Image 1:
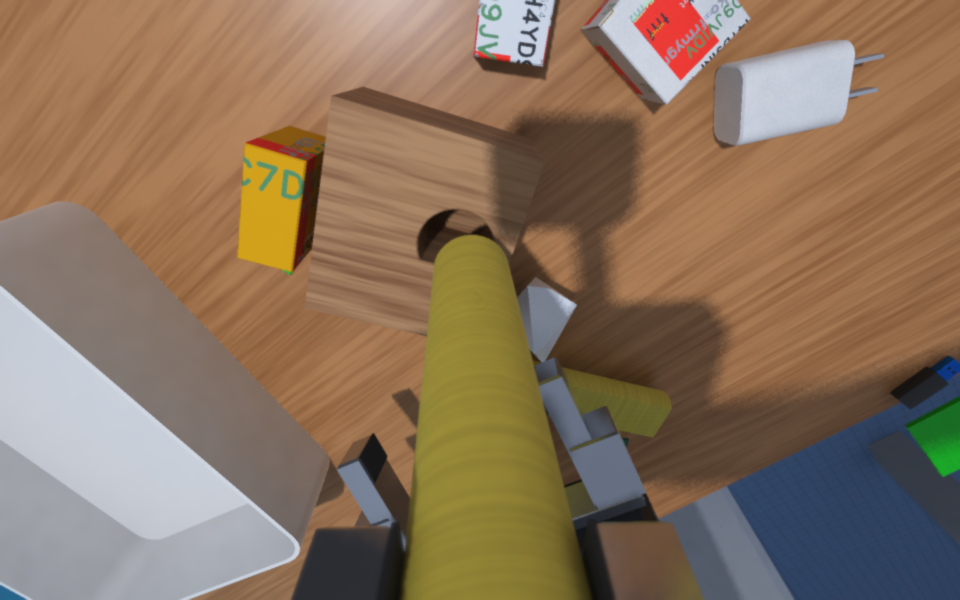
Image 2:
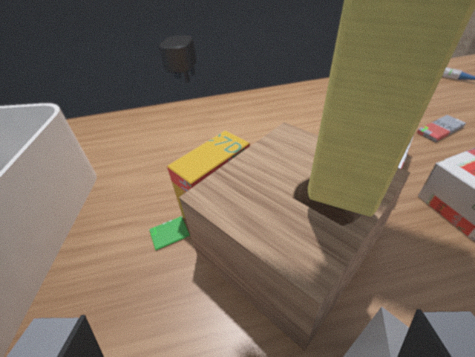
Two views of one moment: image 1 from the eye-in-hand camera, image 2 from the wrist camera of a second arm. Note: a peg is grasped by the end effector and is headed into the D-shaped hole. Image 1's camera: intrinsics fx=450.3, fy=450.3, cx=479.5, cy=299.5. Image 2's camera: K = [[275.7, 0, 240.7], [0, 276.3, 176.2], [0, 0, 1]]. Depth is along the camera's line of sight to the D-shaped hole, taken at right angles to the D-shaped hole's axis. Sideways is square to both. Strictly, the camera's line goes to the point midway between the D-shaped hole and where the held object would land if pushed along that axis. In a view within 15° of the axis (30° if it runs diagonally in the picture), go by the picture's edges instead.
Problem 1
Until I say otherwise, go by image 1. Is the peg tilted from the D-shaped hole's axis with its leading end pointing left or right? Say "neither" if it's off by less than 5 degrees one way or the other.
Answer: neither

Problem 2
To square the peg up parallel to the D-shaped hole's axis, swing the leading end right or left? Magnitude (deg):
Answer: Right, 2 degrees

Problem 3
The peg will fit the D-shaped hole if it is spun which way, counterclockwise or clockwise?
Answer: clockwise

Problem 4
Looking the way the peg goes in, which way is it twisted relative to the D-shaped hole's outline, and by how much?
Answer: Counterclockwise, 18°

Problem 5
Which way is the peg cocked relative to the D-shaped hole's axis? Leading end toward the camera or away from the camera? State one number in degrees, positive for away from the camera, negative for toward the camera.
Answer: 0

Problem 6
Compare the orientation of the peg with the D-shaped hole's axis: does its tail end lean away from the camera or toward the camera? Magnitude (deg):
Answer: 0 degrees

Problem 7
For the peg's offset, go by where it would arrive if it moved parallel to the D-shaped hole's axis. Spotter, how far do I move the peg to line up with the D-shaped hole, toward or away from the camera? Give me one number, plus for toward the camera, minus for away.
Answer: +4.7 mm

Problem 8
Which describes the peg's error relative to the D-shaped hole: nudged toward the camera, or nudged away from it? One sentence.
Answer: It's nudged away from the camera.
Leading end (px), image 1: (471, 270)
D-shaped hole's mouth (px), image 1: (456, 247)
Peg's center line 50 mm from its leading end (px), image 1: (476, 345)
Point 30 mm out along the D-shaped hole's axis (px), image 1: (453, 280)
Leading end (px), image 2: (342, 193)
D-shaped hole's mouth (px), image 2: (327, 198)
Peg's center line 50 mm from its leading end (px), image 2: (381, 76)
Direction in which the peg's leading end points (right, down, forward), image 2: [0.03, 0.72, 0.69]
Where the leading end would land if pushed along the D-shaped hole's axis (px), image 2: (338, 210)
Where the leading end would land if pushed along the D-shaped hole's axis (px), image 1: (471, 259)

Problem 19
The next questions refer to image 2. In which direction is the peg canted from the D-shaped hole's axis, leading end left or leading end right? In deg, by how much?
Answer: Left, 2 degrees
